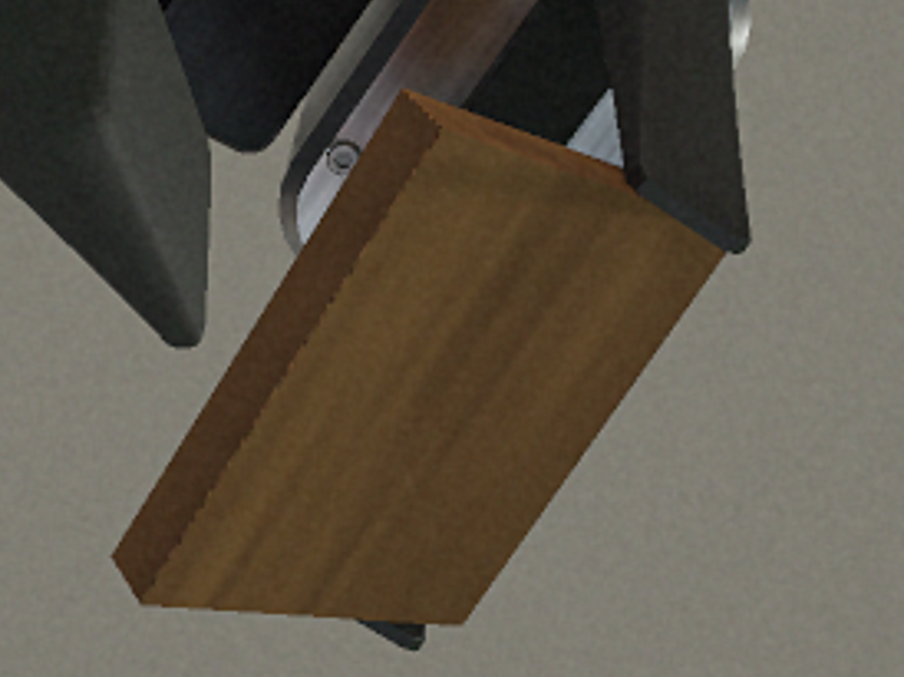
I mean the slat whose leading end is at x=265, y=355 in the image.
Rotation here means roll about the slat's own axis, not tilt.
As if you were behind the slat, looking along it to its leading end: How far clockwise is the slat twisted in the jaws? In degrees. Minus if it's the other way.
4.4
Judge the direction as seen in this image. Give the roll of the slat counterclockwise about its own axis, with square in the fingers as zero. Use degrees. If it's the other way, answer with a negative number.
4.4
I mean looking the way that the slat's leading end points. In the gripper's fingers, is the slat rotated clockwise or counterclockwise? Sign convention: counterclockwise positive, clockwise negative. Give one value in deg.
-4.4
